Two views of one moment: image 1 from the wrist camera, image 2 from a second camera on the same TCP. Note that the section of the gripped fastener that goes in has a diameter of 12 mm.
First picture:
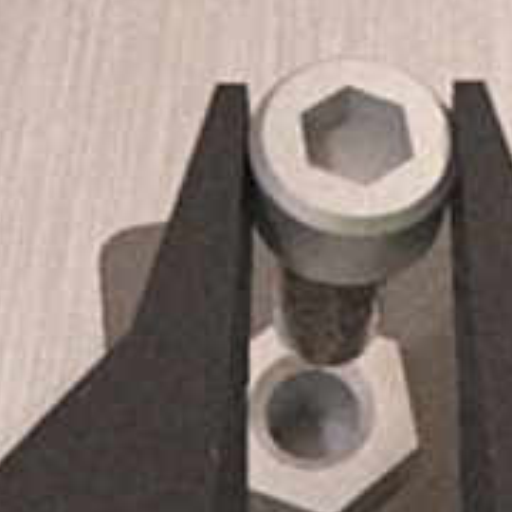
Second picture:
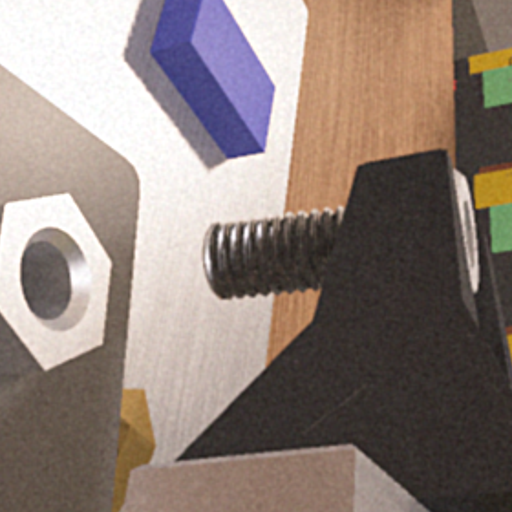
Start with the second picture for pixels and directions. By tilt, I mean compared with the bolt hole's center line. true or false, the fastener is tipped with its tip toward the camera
true
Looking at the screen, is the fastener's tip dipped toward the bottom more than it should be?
No
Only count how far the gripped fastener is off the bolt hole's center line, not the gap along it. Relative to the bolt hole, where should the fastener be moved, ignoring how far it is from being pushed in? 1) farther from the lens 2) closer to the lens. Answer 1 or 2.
2
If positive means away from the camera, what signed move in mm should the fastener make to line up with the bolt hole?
-1.9 mm
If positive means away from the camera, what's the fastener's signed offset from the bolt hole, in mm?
+1.9 mm
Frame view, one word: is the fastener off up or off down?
down
